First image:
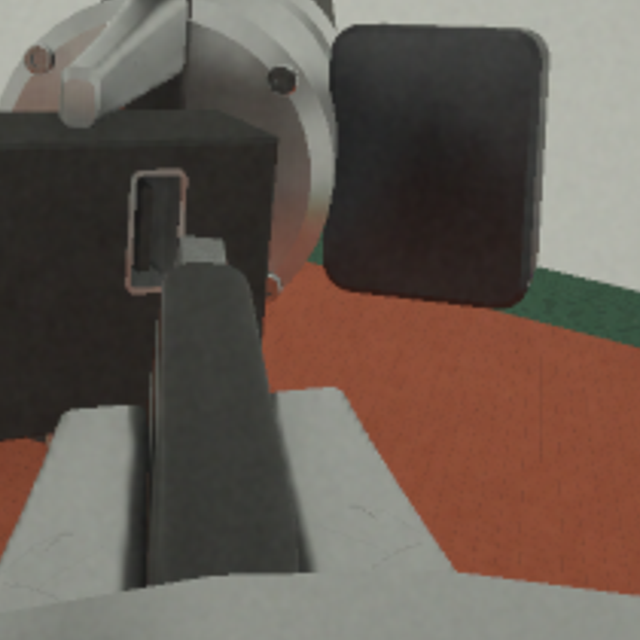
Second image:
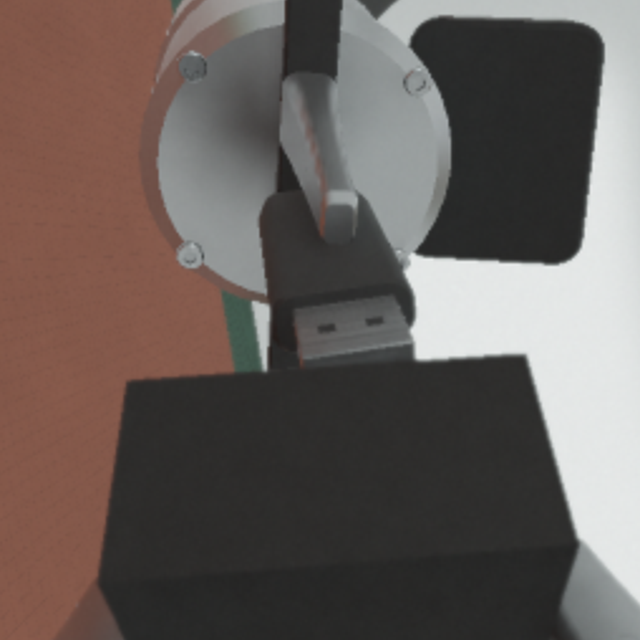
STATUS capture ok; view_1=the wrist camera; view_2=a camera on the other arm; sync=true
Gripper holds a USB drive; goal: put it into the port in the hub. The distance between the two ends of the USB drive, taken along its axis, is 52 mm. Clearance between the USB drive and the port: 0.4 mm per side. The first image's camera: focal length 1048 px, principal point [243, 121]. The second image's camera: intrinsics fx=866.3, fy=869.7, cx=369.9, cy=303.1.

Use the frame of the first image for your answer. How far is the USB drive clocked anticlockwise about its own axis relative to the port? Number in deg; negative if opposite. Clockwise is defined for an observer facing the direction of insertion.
-1.9
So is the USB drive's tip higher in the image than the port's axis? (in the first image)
no
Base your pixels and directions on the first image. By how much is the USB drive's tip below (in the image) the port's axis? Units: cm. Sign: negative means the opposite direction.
+0.30
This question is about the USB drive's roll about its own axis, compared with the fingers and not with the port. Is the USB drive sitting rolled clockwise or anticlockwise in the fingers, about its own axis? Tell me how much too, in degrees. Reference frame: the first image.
10.4 degrees clockwise
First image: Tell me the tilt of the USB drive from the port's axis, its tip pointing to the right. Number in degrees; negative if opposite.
+20.8
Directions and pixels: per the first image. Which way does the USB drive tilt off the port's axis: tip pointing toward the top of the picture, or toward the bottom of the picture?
up
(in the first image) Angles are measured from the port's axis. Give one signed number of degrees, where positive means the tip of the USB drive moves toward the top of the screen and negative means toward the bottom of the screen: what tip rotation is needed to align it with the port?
-3.2
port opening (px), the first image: [156, 231]
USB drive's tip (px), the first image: [194, 291]
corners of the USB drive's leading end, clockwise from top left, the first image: [178, 234], [223, 238], [209, 347], [165, 343]
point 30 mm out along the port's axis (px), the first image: [280, 332]
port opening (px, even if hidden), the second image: [401, 457]
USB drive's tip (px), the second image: [360, 368]
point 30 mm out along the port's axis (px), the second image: [373, 246]
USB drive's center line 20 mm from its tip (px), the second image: [336, 291]
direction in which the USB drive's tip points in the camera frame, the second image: [0.16, 0.41, -0.90]
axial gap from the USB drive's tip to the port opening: 1.12 cm
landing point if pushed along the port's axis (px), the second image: [369, 458]
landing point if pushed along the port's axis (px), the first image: [155, 257]
